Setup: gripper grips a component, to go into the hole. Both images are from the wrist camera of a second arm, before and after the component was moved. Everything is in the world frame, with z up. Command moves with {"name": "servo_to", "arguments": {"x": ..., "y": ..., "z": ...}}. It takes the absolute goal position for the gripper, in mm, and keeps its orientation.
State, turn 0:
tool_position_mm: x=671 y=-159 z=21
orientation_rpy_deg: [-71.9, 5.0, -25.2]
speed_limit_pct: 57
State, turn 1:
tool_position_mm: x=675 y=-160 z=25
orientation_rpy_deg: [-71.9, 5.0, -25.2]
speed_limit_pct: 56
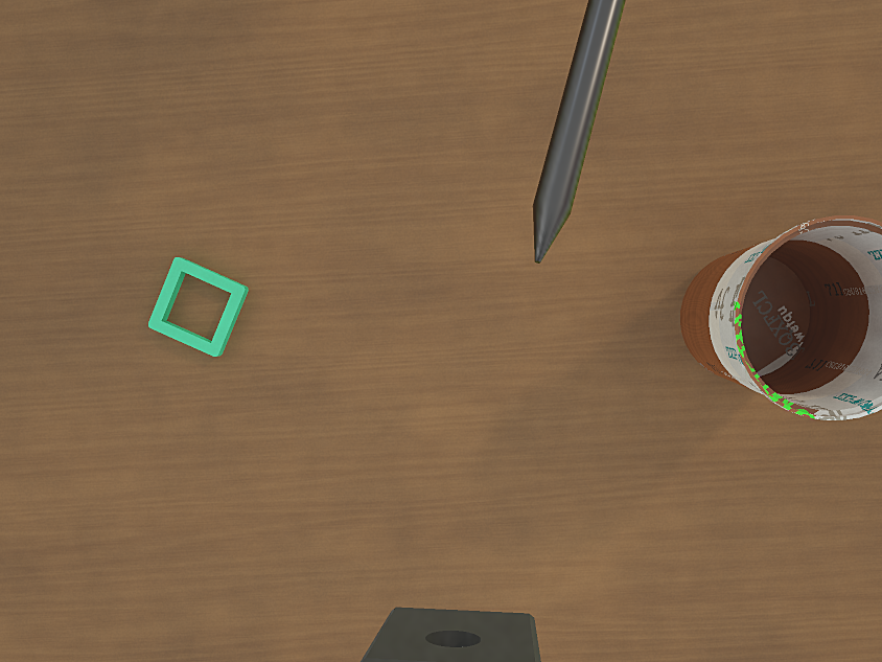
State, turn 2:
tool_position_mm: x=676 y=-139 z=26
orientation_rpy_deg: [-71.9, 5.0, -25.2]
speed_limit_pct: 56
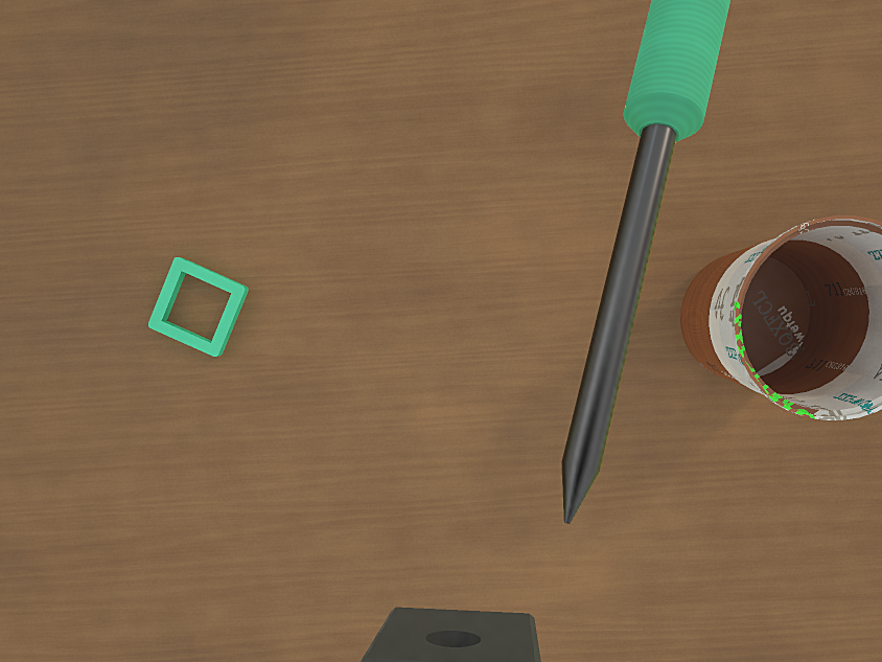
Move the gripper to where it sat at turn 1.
{"name": "servo_to", "arguments": {"x": 675, "y": -160, "z": 25}}
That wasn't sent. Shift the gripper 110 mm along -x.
{"name": "servo_to", "arguments": {"x": 566, "y": -139, "z": 26}}
